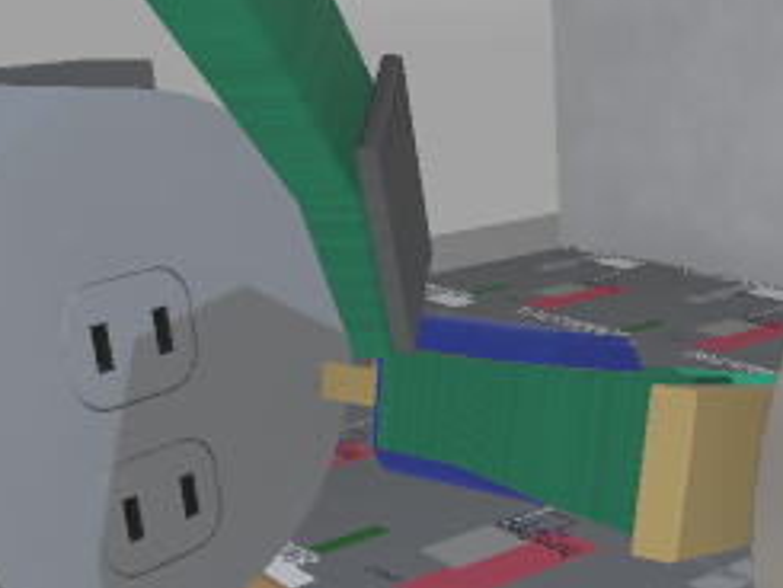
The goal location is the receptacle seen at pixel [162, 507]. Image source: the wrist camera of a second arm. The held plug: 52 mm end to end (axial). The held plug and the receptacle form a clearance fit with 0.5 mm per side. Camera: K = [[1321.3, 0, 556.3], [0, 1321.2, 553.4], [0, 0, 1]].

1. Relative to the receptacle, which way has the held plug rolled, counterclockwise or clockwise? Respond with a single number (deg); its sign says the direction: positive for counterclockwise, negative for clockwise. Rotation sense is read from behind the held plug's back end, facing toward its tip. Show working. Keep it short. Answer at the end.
Across its tip, its midline runs from (347, 397) to (350, 361)
Matched to the receptacle, that would run from (350, 396) to (347, 362)
So it's rolled about 15° clockwise
Answer: -15

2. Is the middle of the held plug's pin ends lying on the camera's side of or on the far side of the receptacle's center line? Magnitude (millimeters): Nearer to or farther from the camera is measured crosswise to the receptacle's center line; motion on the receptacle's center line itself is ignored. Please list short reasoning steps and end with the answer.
Tip at (348, 379), receptacle at (162, 507)
Gap along the axis ≈ 21.4 mm
Pushed straight in, it lands at (263, 364)
Its miss has a component of 69.6 px away from the camera
Scale that way ≈ 4.15 px/mm
Offset = 69.6 / 4.15 = 16.8 mm
Answer: 16.8 mm to the far side

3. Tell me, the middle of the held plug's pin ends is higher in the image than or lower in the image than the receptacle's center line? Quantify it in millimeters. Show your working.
Tip at (348, 379), receptacle at (162, 507)
Gap along the axis ≈ 21.4 mm
Pushed straight in, it lands at (263, 364)
Its miss has a component of 161.1 px up in the image
Scale that way ≈ 5.49 px/mm
Offset = 161.1 / 5.49 = 29.3 mm
Answer: 29.3 mm higher

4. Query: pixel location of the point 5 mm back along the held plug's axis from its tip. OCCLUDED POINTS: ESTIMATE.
(369, 383)

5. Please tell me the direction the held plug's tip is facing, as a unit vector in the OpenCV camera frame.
[-0.83, -0.19, 0.53]

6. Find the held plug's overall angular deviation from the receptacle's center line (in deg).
0
